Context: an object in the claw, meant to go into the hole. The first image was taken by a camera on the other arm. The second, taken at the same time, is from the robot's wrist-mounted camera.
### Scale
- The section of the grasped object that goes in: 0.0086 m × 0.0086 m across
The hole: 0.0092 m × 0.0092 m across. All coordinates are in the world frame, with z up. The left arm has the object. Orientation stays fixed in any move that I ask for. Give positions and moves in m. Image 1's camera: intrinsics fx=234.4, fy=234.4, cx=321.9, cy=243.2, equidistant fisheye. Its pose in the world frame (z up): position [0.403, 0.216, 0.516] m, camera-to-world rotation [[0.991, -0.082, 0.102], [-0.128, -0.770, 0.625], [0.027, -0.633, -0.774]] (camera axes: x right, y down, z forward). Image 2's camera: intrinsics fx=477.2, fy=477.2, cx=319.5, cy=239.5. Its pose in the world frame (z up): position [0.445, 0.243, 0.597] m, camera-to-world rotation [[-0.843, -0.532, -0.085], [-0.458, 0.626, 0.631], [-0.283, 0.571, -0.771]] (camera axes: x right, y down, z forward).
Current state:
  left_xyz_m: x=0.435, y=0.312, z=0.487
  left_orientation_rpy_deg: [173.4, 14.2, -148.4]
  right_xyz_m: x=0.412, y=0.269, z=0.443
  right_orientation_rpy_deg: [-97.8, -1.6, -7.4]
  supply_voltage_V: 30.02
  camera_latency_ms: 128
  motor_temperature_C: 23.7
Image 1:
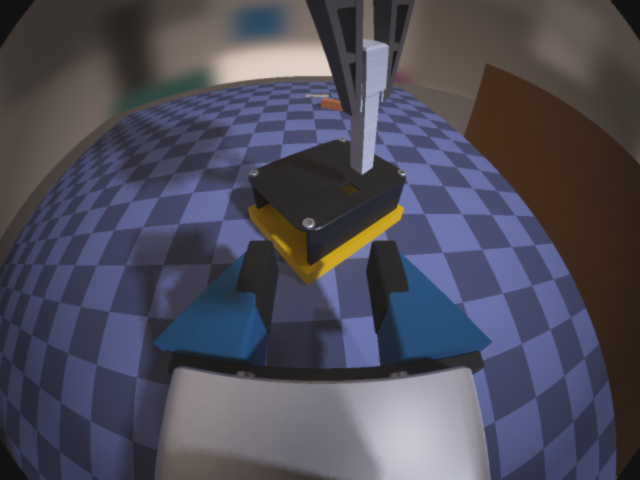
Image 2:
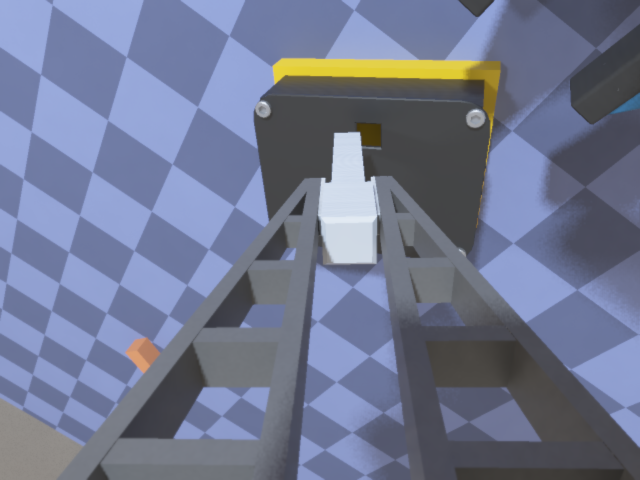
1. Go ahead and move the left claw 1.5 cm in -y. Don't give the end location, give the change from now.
x=0.000, y=-0.015, z=0.000
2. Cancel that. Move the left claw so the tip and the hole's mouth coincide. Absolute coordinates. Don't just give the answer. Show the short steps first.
Now at x=0.435, y=0.312, z=0.487
Move by x=-0.005, y=0.000, z=-0.014
x: 0.435 - 0.005 = 0.430
y: 0.312 + 0.000 = 0.312
z: 0.487 - 0.014 = 0.473
Final answer: x=0.430, y=0.312, z=0.473
